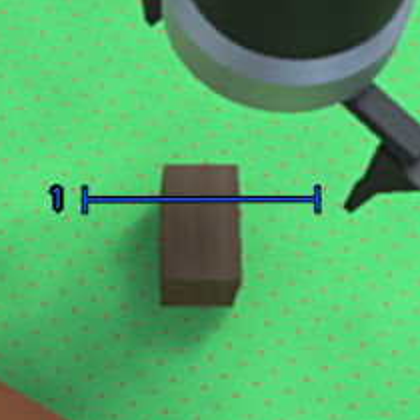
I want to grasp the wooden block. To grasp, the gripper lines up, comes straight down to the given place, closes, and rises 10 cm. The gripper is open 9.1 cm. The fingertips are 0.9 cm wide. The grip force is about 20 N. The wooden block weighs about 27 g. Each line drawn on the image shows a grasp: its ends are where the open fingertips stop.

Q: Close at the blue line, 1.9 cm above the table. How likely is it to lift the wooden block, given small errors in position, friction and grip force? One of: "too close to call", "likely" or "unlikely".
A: likely
